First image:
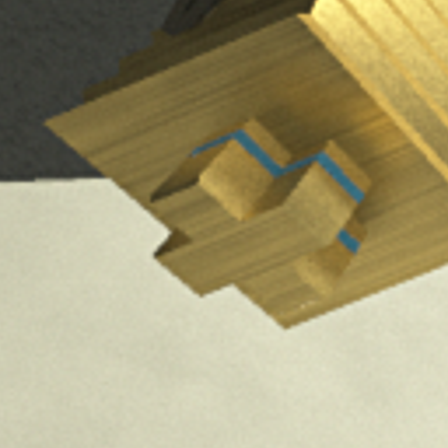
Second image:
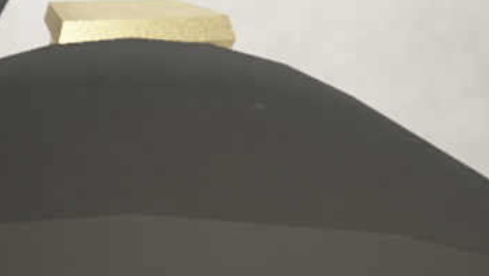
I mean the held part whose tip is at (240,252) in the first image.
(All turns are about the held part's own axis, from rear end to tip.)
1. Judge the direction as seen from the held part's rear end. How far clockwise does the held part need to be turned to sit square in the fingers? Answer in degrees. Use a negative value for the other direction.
15.1
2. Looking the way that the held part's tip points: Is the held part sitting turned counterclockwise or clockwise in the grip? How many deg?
counterclockwise, 15.1°
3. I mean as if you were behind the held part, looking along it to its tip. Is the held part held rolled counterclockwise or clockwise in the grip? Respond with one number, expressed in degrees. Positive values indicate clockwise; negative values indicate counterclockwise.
-15.1
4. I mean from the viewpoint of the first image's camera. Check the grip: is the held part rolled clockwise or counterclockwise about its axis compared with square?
clockwise
